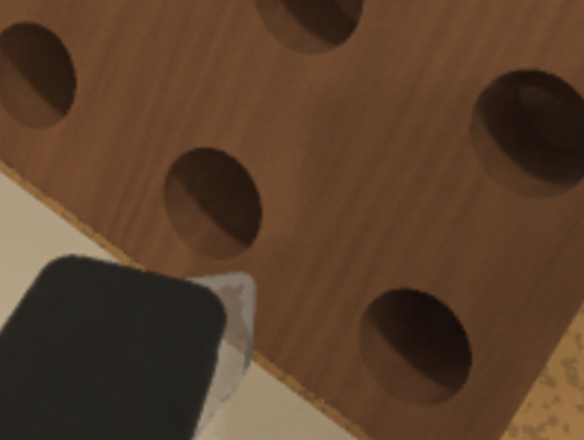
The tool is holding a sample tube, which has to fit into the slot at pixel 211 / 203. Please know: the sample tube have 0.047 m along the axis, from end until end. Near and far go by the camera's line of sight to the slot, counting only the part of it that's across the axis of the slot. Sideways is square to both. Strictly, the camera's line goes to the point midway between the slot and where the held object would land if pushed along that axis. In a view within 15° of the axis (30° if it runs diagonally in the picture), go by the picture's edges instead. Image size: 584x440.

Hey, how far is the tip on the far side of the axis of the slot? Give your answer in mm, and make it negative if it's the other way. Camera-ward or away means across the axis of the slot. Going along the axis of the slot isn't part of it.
-8.7

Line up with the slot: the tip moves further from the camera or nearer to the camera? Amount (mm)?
Further, 8.7 mm

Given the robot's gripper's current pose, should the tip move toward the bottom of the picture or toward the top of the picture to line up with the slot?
Up

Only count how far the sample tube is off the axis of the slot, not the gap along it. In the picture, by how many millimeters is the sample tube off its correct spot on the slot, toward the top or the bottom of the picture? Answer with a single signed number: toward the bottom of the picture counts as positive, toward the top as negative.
+10.8 mm

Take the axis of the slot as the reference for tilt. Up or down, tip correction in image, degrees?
Down 6.9°

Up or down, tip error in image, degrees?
Up 6.9°

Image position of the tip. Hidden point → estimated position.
(242, 285)

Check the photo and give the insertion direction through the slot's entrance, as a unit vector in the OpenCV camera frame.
[0.36, -0.14, 0.92]

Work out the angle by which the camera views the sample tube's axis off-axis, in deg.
37.1°

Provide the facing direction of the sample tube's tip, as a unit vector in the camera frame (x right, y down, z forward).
[0.25, -0.21, 0.94]

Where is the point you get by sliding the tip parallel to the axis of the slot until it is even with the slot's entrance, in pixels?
(299, 244)

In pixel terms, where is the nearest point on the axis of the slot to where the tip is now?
(147, 239)
